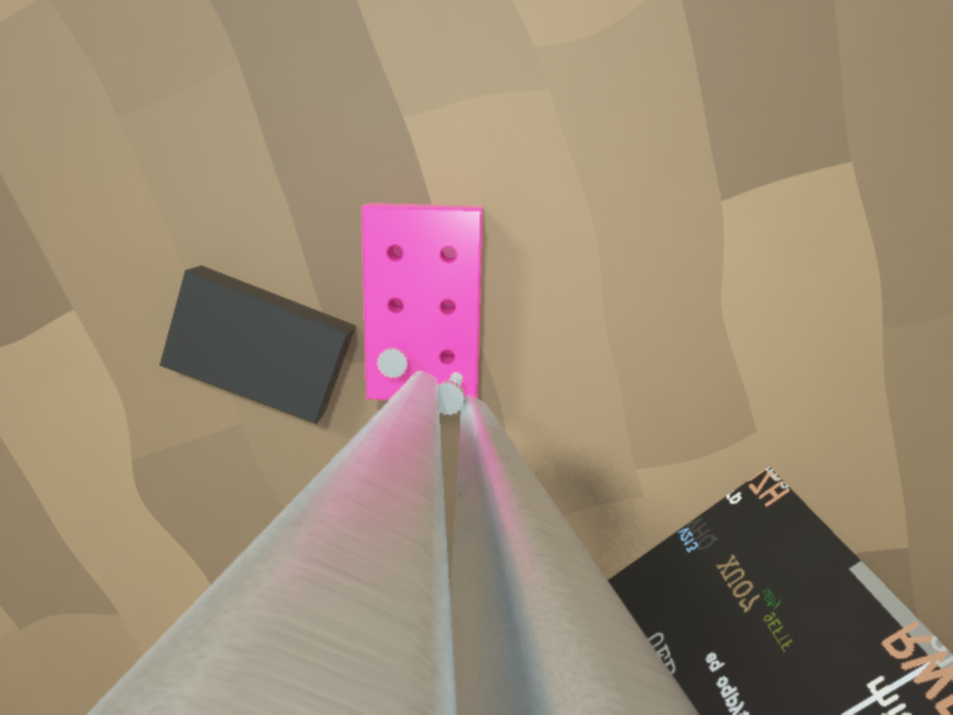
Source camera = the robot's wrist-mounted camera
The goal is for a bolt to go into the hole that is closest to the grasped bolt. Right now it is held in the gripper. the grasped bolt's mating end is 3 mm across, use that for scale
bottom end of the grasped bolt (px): [456, 378]
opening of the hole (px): [447, 357]
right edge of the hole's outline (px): [454, 359]
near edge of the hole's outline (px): [448, 350]
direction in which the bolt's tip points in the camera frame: [0.10, -0.24, 0.97]
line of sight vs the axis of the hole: 17°
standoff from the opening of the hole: 9 mm
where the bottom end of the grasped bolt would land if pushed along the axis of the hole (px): [458, 367]
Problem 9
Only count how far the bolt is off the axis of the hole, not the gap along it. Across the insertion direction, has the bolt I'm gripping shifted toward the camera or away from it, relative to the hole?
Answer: It has shifted away from the camera.
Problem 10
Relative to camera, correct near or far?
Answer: Near
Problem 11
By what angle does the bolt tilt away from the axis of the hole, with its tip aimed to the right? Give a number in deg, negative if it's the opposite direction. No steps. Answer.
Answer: 5
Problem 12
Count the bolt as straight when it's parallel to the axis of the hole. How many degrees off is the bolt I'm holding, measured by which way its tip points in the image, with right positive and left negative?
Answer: 5°
